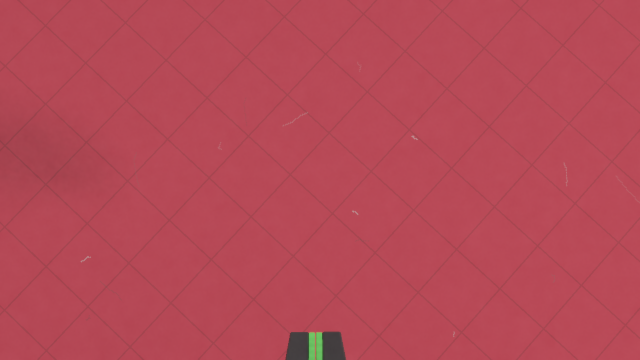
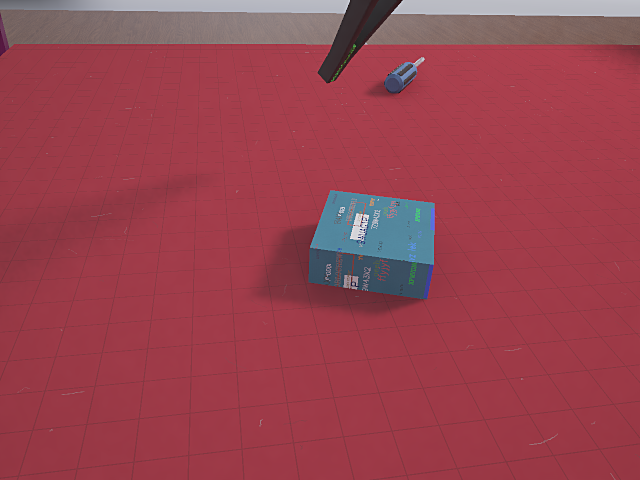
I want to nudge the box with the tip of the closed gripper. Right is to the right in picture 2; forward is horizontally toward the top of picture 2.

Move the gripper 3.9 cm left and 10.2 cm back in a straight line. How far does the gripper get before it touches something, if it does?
All the way
